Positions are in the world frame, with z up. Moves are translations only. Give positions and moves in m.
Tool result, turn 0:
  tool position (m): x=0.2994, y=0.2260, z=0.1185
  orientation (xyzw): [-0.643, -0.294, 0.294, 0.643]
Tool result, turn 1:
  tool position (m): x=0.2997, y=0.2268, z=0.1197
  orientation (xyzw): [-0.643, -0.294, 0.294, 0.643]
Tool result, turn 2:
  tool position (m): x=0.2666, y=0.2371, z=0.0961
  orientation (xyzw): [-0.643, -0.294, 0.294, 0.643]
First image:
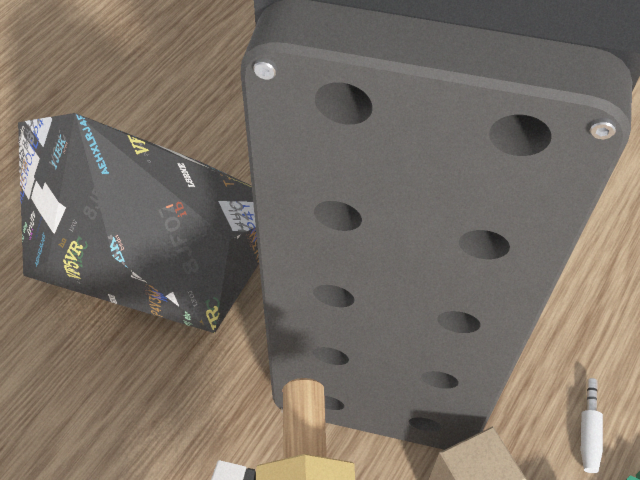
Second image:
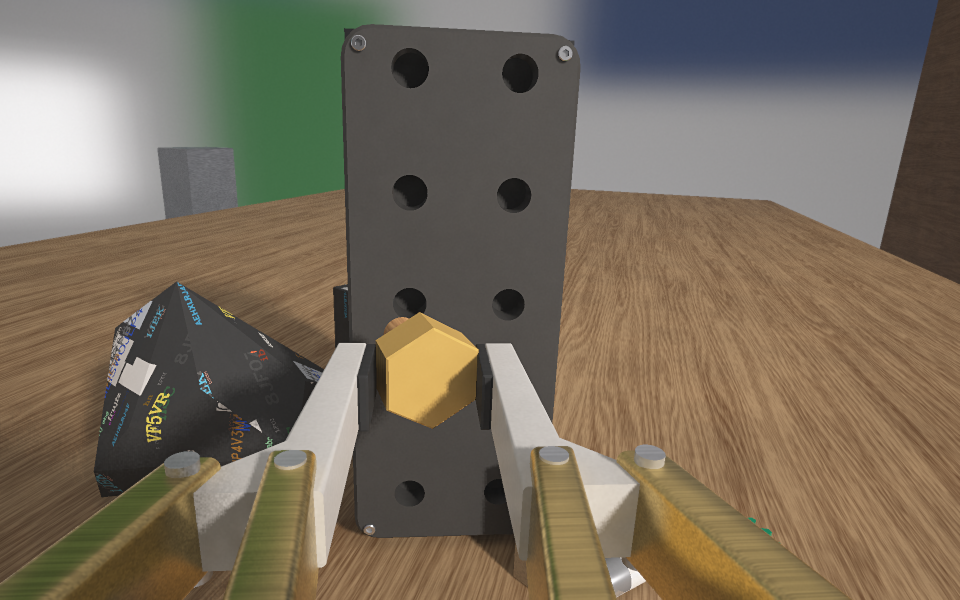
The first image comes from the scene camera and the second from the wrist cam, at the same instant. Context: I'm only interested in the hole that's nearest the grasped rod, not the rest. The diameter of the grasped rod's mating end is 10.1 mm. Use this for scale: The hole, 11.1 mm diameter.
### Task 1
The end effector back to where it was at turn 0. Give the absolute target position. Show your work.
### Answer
Now at x=0.2666, y=0.2371, z=0.0961
Move by x=0.0328, y=-0.0111, z=0.0224
x: 0.2666 + 0.0328 = 0.2994
y: 0.2371 - 0.0111 = 0.2260
z: 0.0961 + 0.0224 = 0.1185
Answer: x=0.2994, y=0.2260, z=0.1185

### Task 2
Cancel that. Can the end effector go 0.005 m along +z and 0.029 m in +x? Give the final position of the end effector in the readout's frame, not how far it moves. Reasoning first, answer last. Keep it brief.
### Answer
Now at x=0.2666, y=0.2371, z=0.0961
Move by x=0.0290, y=0.0000, z=0.0050
x: 0.2666 + 0.0290 = 0.2956
y: 0.2371 + 0.0000 = 0.2371
z: 0.0961 + 0.0050 = 0.1011
Answer: x=0.2956, y=0.2371, z=0.1011
